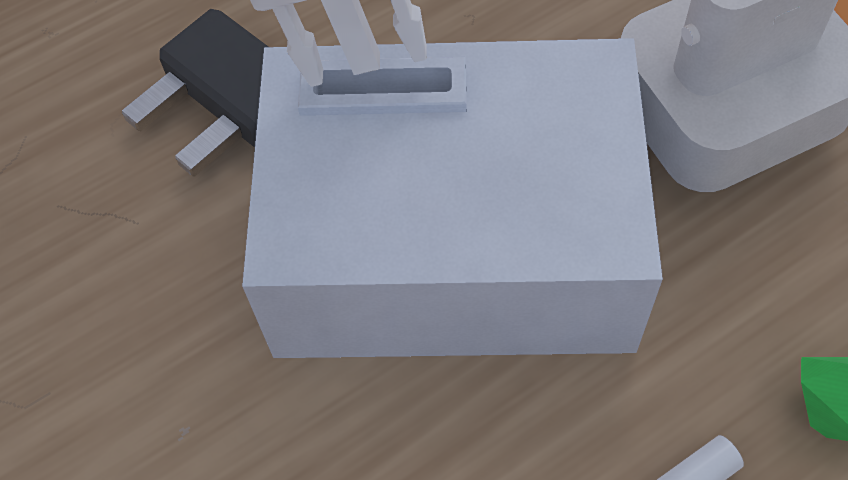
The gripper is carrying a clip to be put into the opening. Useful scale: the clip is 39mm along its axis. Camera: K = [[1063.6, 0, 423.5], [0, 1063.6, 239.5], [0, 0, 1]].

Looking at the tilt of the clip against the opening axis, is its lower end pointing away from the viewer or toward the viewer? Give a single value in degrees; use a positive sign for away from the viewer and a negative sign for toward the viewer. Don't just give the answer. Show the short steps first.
Lower end at [367, 65]
10 mm back along its center line: [353, 31]
If it were straight, that would be at [363, 36]
The difference has a component of 8.1 px away from the viewer
At about 3.6 px/mm, that's 8.1 / 3.6 = 2.2 mm
Its top leans asin(2.2 / 10) = 13° that way, so its lower end points toward the viewer
=> -13

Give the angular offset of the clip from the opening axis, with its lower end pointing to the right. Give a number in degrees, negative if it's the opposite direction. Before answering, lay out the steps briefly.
Lower end at [367, 65]
10 mm back along its center line: [353, 31]
If it were straight, that would be at [363, 36]
The difference has a component of 9.7 px to the left
At about 4.59 px/mm, that's 9.7 / 4.59 = 2.1 mm
Its top leans asin(2.1 / 10) = 12° that way, so its lower end points to the right
=> +12

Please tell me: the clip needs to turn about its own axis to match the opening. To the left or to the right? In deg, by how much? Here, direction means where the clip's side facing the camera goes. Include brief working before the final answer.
Across its lower end, its midline runs from [310, 78] to [426, 51]
Matched to the opening, that would run from [310, 76] to [426, 53]
So it's rolled about 3° to the right
=> 3 deg left
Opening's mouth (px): [382, 80]
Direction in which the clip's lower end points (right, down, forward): [0.27, 0.62, 0.73]
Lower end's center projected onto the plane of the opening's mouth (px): [370, 81]
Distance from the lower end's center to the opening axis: 2.9 mm
